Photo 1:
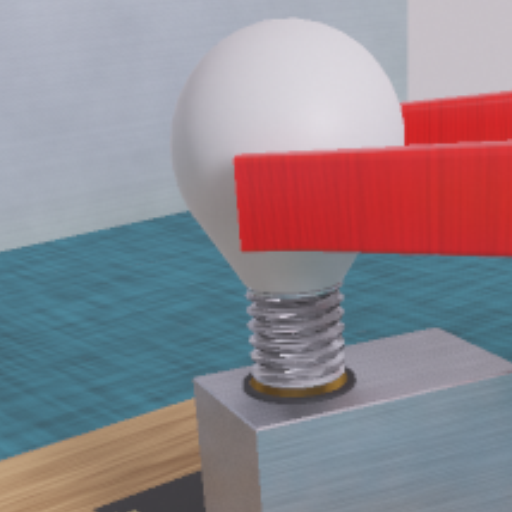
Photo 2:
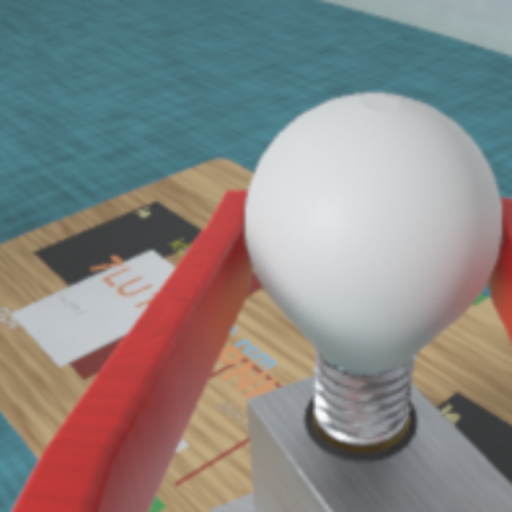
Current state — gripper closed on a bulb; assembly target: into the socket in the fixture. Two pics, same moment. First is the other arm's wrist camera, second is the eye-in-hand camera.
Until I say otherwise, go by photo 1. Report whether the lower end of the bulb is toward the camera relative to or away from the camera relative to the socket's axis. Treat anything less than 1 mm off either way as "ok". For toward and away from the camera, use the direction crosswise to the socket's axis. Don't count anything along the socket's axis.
ok
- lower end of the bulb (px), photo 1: [298, 373]
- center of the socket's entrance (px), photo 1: [298, 379]
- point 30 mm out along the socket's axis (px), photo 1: [293, 270]
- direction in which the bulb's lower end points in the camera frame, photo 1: [0.07, 0.89, 0.44]
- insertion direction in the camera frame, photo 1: [0.07, 0.89, 0.44]
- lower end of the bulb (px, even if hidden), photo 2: [361, 412]
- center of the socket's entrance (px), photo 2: [361, 417]
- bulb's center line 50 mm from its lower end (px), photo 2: [371, 257]
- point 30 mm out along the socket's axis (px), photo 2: [366, 331]
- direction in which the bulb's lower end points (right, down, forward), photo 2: [-0.02, 0.83, 0.55]
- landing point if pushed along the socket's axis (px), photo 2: [361, 417]
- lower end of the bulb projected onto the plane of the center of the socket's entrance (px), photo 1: [298, 379]
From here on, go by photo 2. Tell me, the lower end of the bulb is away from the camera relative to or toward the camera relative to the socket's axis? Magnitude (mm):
0 mm
